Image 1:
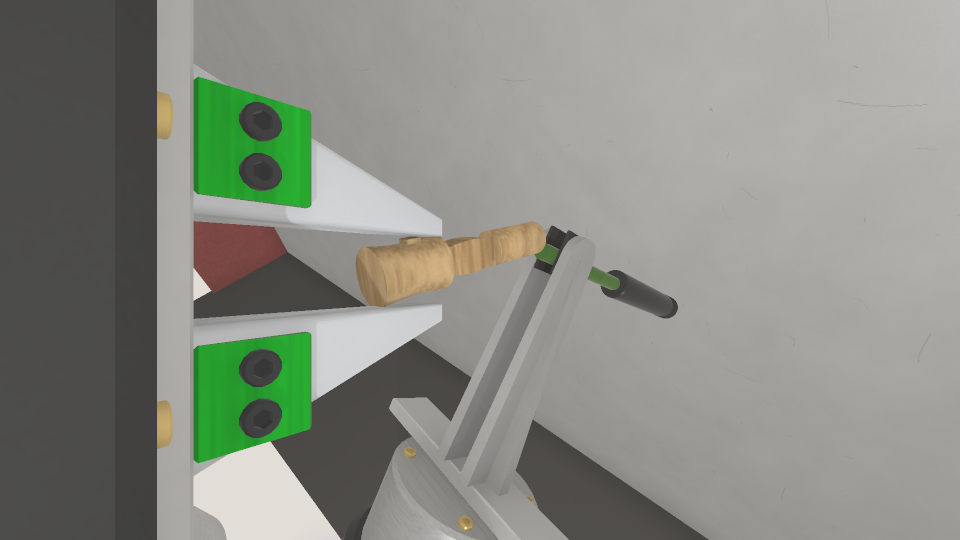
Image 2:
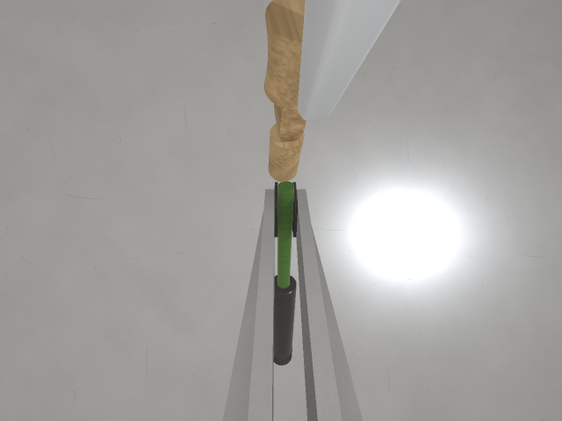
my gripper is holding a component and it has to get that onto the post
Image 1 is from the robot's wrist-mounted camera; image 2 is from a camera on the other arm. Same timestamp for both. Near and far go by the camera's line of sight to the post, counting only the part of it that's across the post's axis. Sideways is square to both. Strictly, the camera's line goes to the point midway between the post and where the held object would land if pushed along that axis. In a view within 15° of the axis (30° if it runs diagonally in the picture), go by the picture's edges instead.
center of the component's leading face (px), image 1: [533, 237]
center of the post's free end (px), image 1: [541, 250]
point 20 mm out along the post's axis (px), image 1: [505, 234]
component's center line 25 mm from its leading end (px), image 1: [478, 251]
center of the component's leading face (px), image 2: [282, 169]
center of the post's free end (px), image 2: [286, 185]
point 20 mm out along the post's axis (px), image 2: [287, 136]
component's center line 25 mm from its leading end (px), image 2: [288, 125]
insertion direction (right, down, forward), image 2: [-0.01, 0.76, 0.64]
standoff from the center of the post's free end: 0.52 cm
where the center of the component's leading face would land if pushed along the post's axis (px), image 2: [282, 181]
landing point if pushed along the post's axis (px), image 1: [542, 241]
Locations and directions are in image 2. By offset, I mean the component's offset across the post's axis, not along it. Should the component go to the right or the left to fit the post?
It should go to the right.
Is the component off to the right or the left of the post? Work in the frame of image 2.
It's off to the left.
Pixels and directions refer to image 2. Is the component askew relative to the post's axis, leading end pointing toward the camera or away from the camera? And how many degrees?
25° away
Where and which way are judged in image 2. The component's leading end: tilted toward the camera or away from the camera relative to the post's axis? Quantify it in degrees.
25° away
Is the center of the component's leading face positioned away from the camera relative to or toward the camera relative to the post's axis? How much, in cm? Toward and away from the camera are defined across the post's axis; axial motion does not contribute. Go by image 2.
0.29 cm away
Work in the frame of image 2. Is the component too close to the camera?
No.
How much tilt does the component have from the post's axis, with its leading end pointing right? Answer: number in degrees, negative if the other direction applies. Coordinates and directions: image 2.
-3
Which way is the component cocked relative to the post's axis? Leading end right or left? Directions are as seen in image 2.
left
